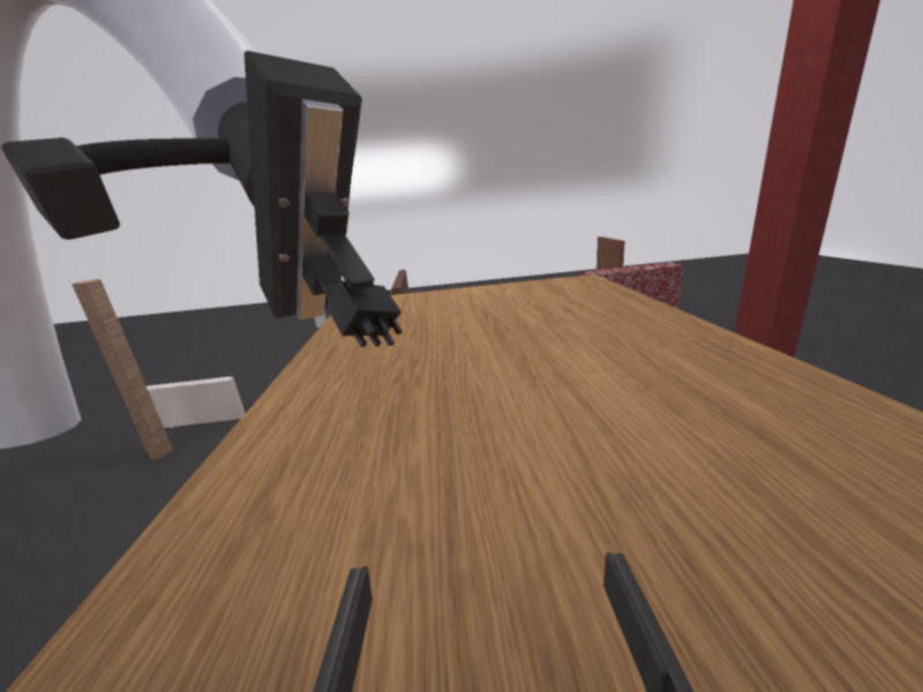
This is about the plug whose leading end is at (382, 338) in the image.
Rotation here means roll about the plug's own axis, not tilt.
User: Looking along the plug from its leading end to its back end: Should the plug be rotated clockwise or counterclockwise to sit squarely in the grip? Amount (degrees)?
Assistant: Counterclockwise, 18.5°
